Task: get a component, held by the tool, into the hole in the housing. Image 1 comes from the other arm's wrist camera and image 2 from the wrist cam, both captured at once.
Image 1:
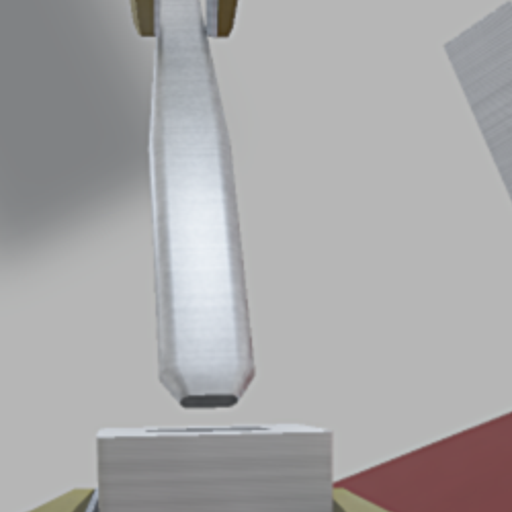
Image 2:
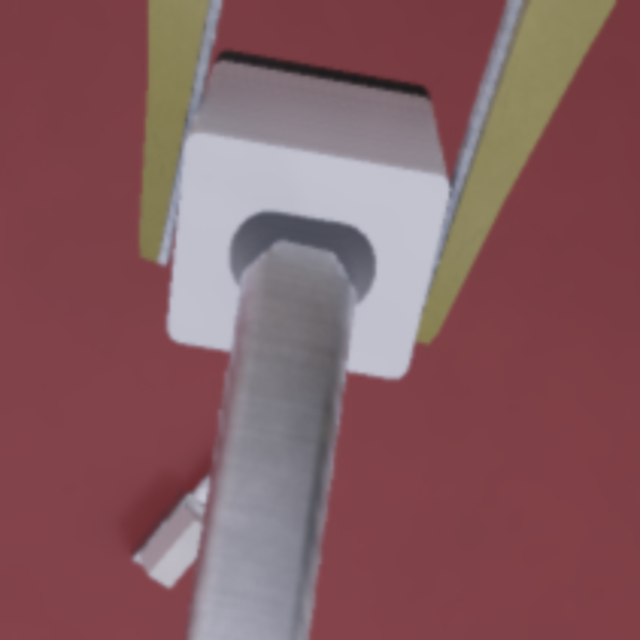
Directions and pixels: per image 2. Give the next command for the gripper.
Swing the component's rear end 3.9° right and 33.5° towards the camera, pivoting on its leading end. Roll it 3.6° counterclockwise, as seen from its rear end. Move the component 1.8 mm away from the camera. Then push it straight in.
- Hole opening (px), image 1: [208, 429]
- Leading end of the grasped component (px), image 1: [209, 401]
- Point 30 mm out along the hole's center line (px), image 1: [203, 196]
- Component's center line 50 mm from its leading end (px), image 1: [189, 135]
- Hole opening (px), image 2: [302, 263]
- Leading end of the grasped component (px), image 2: [304, 257]
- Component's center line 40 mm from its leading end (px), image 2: [254, 589]
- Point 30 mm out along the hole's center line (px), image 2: [294, 367]
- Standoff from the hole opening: 3.8 mm
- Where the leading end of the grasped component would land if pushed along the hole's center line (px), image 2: [305, 246]
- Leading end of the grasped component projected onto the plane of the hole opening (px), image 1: [209, 430]

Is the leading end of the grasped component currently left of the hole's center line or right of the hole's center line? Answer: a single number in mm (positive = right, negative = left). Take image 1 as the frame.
+0.2
